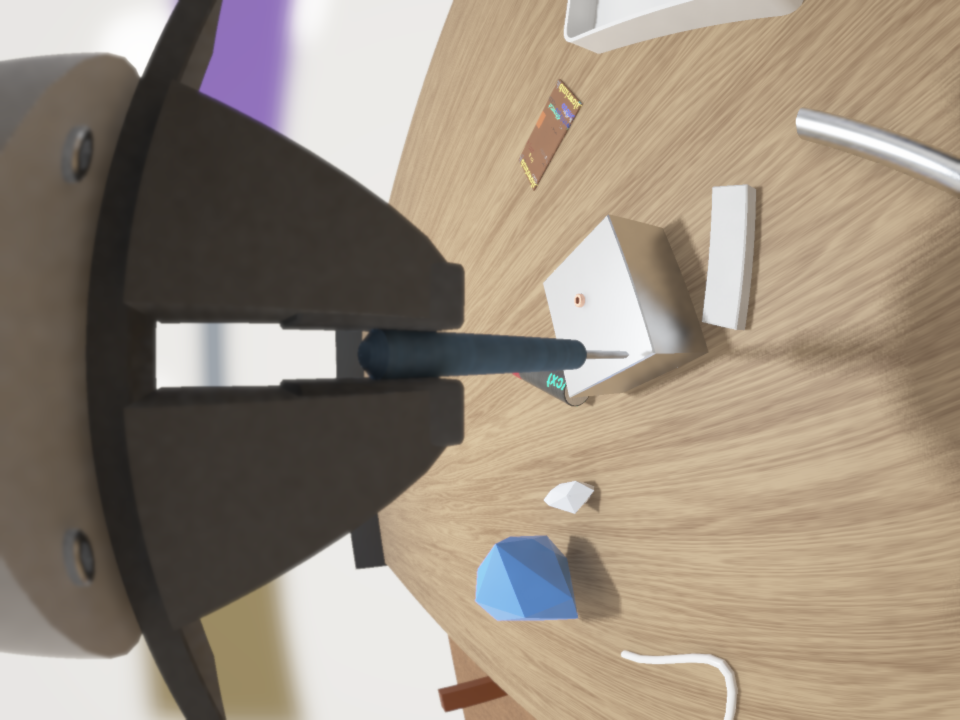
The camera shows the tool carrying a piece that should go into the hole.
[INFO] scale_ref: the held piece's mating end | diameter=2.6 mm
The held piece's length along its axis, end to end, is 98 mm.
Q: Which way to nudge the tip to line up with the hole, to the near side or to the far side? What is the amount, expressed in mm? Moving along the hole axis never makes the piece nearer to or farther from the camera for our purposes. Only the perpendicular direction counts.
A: 34 mm to the far side
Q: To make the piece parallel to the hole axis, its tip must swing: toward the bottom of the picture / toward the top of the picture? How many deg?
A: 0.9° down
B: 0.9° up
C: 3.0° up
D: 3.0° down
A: C
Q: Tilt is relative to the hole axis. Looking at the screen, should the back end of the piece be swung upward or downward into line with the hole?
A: downward
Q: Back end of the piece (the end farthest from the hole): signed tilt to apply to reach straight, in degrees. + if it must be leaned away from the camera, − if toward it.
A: 24.6°
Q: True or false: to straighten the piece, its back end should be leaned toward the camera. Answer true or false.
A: false
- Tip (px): [629, 354]
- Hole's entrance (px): [577, 300]
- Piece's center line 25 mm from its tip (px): [596, 354]
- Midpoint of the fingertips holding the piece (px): [437, 354]
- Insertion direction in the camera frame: [0.93, -0.02, 0.37]
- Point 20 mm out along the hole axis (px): [535, 297]
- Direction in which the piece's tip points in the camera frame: [0.69, -0.01, 0.73]
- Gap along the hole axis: 2 mm
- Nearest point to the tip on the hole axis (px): [572, 300]
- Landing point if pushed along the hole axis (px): [634, 354]
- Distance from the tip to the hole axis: 39 mm
